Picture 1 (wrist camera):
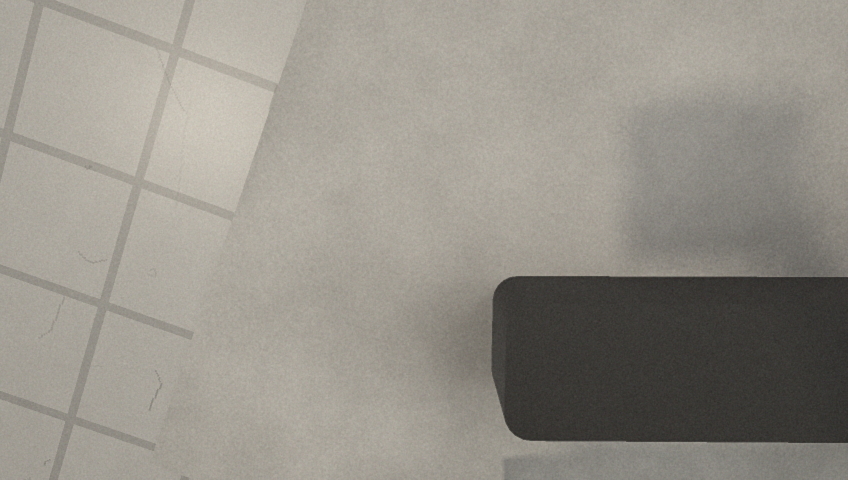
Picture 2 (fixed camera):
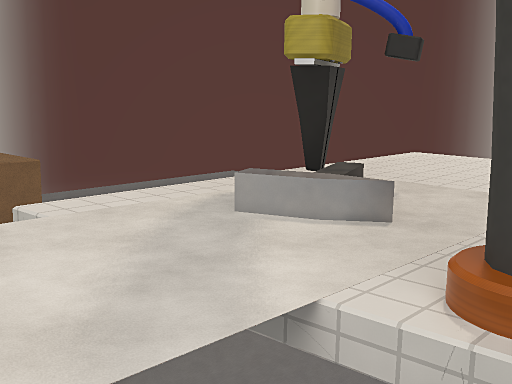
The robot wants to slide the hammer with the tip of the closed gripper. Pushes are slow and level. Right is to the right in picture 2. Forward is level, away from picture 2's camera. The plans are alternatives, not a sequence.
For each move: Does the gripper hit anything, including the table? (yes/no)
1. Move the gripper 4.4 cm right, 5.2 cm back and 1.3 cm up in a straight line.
yes
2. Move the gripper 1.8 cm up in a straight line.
no
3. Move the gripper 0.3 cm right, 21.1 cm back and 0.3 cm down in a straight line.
yes
